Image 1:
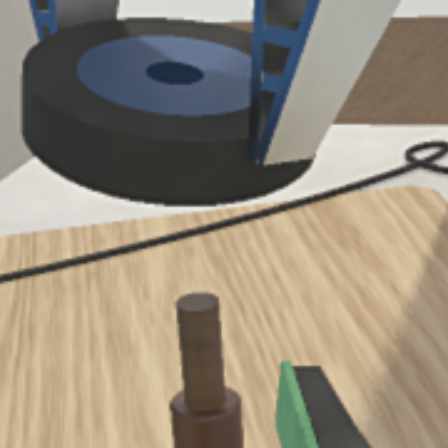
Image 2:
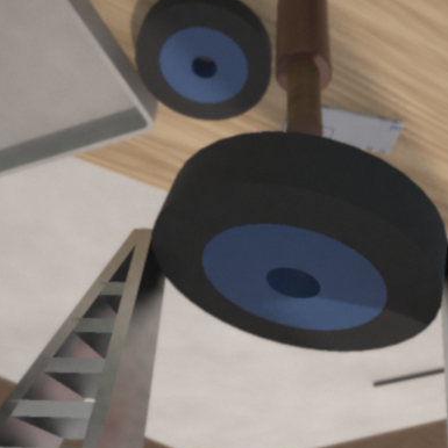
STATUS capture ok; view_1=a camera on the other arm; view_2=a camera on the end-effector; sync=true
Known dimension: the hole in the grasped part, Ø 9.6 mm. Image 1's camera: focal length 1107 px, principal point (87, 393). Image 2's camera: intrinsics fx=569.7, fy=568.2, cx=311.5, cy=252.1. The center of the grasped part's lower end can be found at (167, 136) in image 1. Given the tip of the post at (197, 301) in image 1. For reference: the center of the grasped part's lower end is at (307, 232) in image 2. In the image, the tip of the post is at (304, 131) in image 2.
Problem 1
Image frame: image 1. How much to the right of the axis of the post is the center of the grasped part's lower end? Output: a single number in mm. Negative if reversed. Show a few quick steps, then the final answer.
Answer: Leading end at (167, 136), post at (197, 301)
Gap along the axis ≈ 32.3 mm
Pushed straight on, it lands at (182, 307)
Its miss has a component of 15.3 px to the left
Scale that way ≈ 5.42 px/mm
Offset = 15.3 / 5.42 = 2.8 mm
Final answer: -2.8
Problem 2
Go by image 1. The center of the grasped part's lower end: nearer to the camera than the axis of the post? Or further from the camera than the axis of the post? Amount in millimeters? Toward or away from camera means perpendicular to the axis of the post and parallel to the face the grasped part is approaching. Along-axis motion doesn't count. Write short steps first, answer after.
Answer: Image 1: leading end at (167, 136), post at (197, 301)
Image 2: leading end at (307, 232), post at (304, 131)
Let g be the gap along the axis, d the offset away from image 1's camera, and s the offset to the right in image 1
s ≈ -2.8 mm
In image 1 it looks 28.4 mm out along the axis: 0.9 g + 0.43 d = 28.4
In image 2 it looks 0.1 mm across the axis (right is positive): 0.81 d - 0.59 s = 0.1
Solving: g = 32.5 mm, d = -1.9 mm
Final answer: nearer, 1.9 mm
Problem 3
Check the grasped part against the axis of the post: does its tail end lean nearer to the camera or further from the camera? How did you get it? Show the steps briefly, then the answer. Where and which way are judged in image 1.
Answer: If it were straight, the grasped part would be seen about 73° from end-on
It's seen about 65° from end-on
Its tail end leans 73 - 65 = 8° nearer to the camera, so its leading end points further from the camera
Final answer: nearer
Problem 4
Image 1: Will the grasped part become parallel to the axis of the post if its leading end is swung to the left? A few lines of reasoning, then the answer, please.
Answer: Leading end at (167, 136)
10 mm back along its center line: (173, 80)
If it were straight, that would be at (162, 77)
The difference has a component of 10.6 px to the right
At about 6.07 px/mm, that's 10.6 / 6.07 = 1.7 mm
Its tail end leans asin(1.7 / 10) = 10° that way, so its leading end points to the left
Final answer: no
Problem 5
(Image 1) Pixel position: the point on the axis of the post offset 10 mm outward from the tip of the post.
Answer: (193, 251)
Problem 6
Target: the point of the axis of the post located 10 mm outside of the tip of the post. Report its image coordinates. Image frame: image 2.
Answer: (305, 162)
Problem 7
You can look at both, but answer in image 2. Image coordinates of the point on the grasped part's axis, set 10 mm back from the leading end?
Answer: (294, 277)
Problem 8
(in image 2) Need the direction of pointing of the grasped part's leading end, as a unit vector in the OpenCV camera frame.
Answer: [0.21, -0.80, 0.56]
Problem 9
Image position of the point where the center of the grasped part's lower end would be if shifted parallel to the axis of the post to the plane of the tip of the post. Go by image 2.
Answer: (304, 119)
